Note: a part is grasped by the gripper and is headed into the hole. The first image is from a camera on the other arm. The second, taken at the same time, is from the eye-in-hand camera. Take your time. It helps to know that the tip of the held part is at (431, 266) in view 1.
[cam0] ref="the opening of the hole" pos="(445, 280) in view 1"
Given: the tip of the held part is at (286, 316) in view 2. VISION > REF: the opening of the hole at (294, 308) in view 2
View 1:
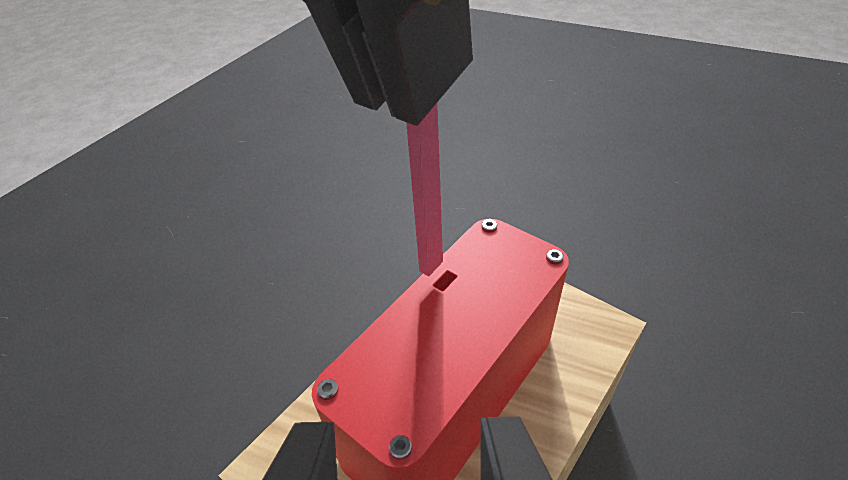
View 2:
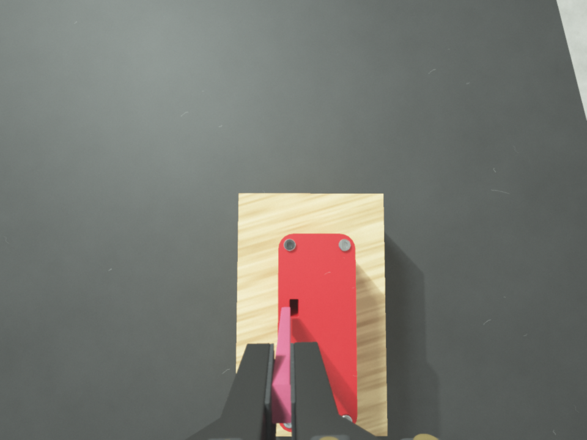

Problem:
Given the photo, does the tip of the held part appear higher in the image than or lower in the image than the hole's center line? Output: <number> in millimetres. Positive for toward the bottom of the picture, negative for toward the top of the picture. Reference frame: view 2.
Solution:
2.3
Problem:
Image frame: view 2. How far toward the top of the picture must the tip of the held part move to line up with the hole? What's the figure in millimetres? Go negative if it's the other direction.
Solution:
2.3
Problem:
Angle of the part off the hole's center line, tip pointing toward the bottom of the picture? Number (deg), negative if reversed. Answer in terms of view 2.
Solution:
-1
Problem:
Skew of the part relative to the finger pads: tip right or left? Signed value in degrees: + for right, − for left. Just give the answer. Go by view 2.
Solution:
0
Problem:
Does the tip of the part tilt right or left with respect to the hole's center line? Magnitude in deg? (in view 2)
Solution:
0°
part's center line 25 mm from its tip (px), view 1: (427, 208)
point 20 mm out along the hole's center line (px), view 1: (444, 237)
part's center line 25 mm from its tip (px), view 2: (285, 330)
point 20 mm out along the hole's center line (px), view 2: (294, 316)
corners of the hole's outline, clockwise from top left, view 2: (289, 299), (298, 299), (298, 316), (289, 316)
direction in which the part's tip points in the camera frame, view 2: [-0.01, 0.06, 1.00]
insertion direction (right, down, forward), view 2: [-0.01, 0.08, 1.00]
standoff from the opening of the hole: 6.8 mm
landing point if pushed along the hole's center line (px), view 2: (286, 313)
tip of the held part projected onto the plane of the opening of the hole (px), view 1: (431, 279)
